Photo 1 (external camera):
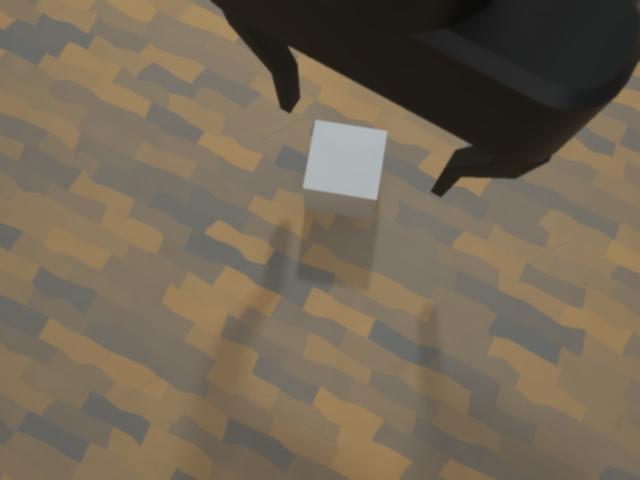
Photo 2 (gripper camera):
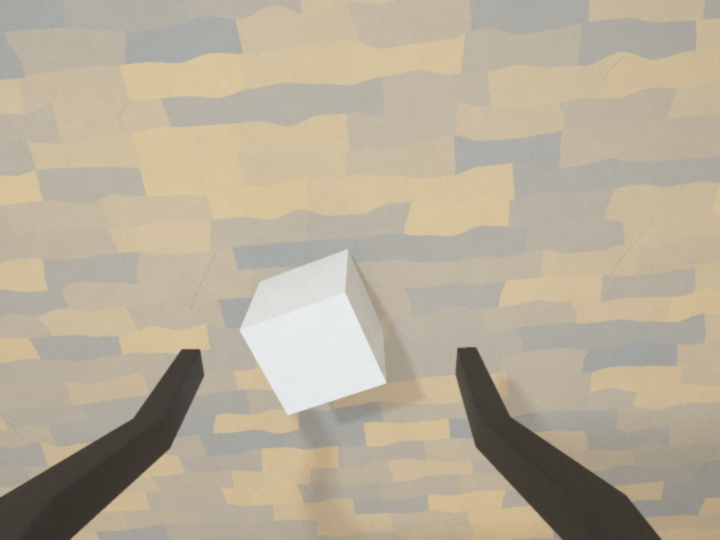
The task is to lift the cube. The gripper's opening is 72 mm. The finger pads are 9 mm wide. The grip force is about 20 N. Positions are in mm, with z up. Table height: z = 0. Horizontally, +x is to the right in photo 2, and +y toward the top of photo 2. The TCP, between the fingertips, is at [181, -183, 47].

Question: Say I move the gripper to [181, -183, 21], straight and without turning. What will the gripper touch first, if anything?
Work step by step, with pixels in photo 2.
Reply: Path of the gripper's tip: [329, 362] to [333, 318]
Height above the table: 47 mm to 21 mm
Nothing is in the way.
Answer: Nothing
